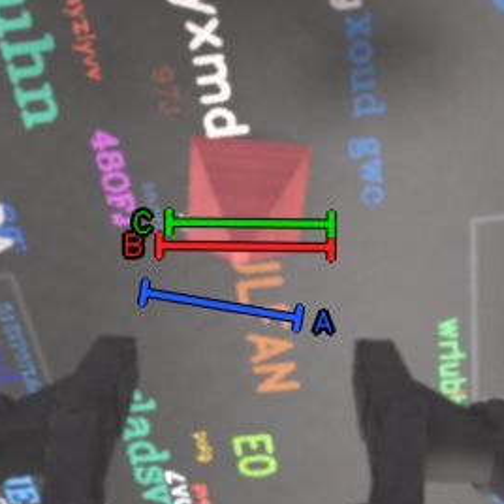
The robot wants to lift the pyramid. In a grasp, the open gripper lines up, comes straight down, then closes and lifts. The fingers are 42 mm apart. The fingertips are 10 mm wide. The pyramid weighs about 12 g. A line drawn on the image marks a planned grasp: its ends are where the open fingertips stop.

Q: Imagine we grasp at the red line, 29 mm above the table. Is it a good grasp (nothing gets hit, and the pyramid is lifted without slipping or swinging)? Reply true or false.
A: true
